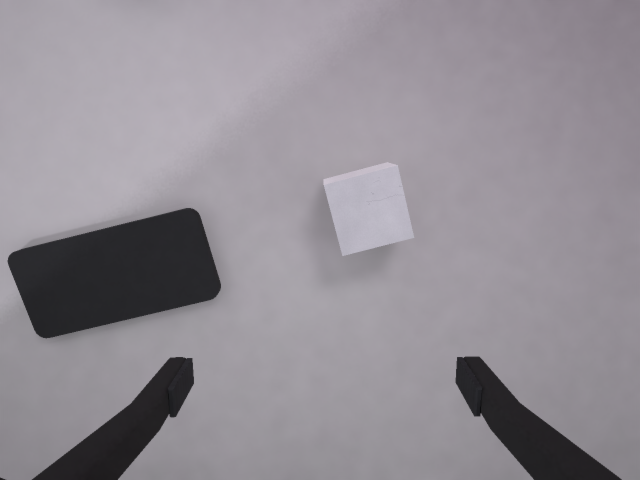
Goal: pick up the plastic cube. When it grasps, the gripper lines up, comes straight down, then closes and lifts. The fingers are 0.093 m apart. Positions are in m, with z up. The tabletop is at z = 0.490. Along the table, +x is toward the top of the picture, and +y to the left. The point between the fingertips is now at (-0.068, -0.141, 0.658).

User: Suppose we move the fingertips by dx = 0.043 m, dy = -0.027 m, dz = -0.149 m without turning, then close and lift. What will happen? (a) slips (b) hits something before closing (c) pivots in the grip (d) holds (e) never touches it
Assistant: d

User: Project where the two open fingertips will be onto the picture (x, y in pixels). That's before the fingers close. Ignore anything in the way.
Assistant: (294, 199) and (436, 198)

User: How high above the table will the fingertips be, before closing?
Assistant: 0.020 m

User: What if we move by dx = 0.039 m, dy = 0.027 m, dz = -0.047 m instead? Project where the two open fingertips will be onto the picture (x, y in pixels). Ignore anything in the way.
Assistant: (157, 235) and (368, 234)

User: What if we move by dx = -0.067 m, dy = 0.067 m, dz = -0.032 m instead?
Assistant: (74, 470) and (278, 470)
